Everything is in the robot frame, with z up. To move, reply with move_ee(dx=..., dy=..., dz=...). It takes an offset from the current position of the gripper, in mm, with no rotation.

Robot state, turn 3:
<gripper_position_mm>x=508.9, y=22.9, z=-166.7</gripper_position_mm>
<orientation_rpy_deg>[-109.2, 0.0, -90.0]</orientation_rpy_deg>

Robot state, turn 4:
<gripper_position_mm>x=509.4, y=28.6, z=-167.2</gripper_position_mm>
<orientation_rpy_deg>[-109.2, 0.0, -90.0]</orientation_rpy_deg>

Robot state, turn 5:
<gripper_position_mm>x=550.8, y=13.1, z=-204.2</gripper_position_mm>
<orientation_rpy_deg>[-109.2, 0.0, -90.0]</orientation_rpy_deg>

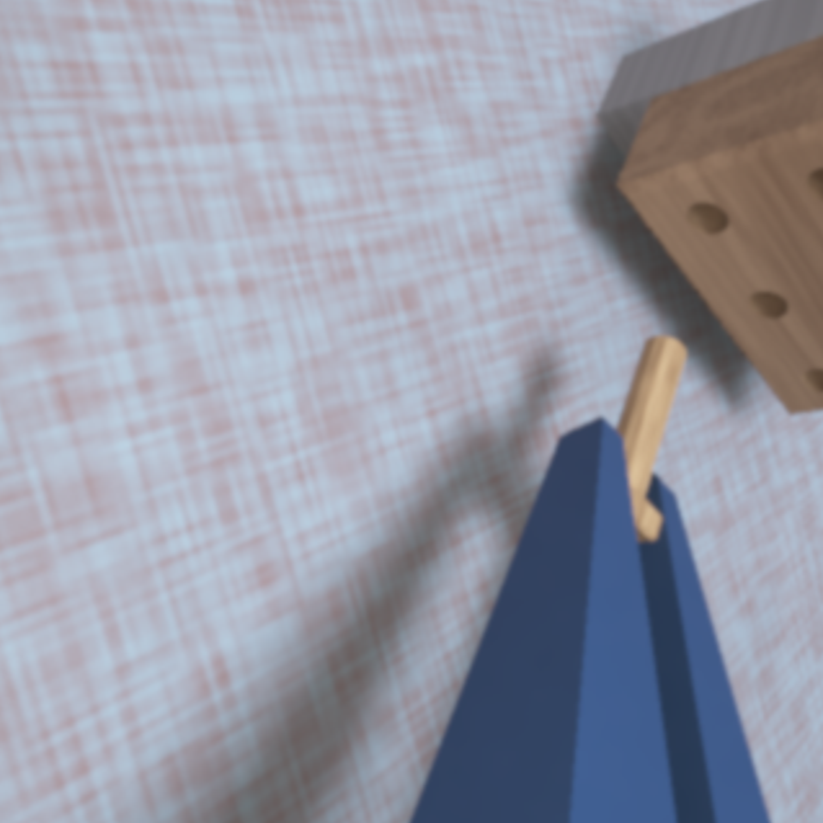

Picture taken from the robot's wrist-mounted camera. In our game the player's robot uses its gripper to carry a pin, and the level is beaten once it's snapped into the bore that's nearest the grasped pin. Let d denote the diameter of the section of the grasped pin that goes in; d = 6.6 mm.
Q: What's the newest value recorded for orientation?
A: [-109.2, 0.0, -90.0]

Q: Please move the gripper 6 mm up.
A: move_ee(dx=0.0, dy=0.0, dz=6.0)
